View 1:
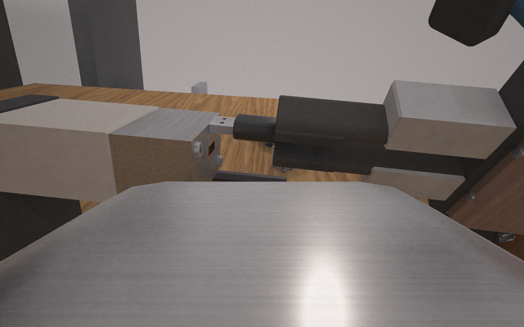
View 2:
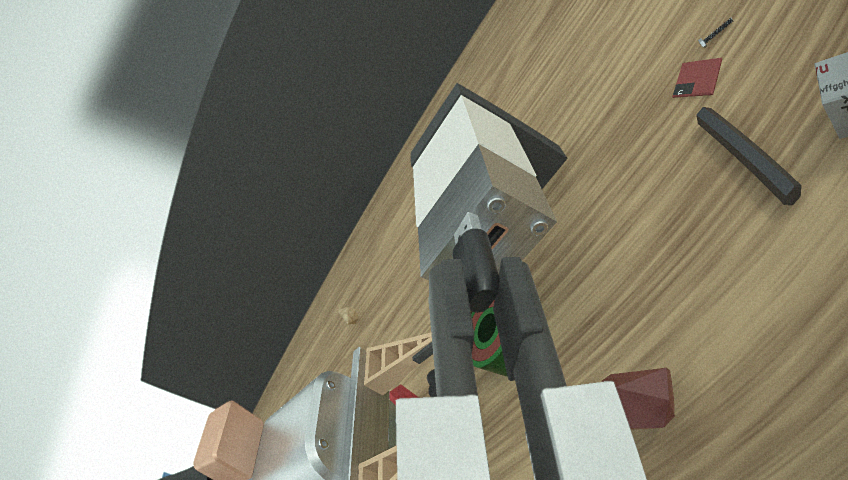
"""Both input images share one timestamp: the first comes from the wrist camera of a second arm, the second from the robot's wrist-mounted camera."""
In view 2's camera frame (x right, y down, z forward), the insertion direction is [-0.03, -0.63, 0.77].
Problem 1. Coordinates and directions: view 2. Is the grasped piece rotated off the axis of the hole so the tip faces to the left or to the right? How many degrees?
left, 1°
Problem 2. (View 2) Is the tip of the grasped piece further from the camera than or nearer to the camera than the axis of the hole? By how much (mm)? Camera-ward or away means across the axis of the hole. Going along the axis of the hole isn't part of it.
nearer, 9.5 mm
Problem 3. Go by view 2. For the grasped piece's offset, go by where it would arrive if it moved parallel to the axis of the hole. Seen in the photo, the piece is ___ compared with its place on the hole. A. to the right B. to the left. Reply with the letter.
B
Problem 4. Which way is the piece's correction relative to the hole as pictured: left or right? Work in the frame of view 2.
Right
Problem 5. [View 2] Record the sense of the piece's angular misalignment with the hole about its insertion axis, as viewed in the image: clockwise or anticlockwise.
anticlockwise
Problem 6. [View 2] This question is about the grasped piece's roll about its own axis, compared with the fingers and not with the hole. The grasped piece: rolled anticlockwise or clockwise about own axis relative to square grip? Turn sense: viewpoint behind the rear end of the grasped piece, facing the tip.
clockwise
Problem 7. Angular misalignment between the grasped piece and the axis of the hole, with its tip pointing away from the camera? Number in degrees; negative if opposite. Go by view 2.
-1
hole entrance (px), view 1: [211, 148]
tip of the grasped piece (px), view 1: [212, 123]
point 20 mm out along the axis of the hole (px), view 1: [250, 151]
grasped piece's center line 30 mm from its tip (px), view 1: [271, 129]
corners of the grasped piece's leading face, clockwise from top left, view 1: [215, 115], [215, 123], [209, 132], [208, 124]
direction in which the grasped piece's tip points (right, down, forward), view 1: [-0.99, -0.11, 0.07]
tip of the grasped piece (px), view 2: [465, 225]
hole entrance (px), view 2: [491, 238]
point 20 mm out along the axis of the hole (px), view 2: [500, 272]
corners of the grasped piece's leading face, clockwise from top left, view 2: [467, 211], [478, 215], [463, 238], [453, 234]
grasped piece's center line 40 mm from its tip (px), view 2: [481, 301]
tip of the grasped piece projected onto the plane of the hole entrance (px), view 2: [465, 224]
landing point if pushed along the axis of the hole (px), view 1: [211, 123]
